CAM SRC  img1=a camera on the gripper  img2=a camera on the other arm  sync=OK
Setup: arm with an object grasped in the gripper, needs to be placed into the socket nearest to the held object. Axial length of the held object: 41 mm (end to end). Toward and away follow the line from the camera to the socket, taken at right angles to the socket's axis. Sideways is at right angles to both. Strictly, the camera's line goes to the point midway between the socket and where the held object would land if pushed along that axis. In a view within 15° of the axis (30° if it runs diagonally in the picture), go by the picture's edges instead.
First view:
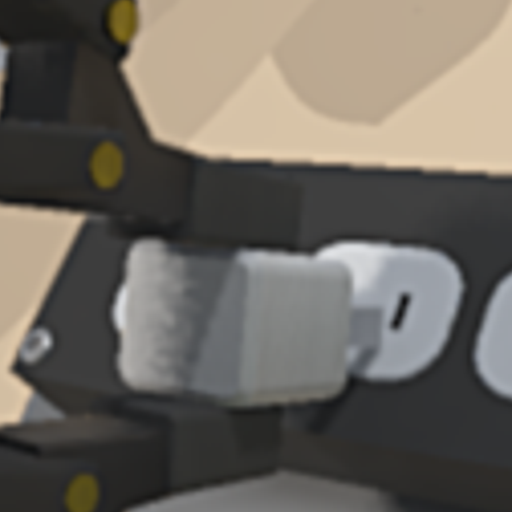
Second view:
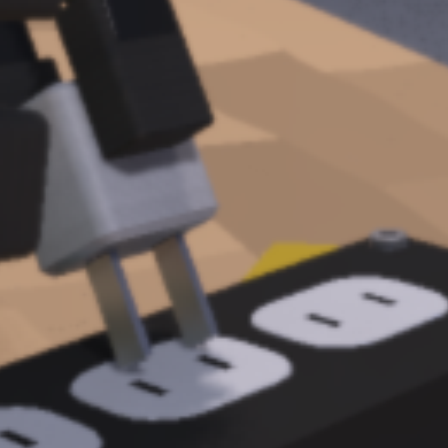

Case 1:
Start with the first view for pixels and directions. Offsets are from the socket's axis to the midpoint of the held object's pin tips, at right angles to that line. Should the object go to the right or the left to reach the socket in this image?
The right
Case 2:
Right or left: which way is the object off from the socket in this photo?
It's off to the left.
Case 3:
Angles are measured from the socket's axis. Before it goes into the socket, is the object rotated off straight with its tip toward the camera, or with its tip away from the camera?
It's rotated with its tip away from the camera.
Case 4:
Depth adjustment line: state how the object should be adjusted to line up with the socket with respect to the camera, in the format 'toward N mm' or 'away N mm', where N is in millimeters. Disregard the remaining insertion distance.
away 1.4 mm
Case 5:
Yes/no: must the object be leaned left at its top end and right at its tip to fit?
no
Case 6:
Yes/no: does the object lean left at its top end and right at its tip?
yes
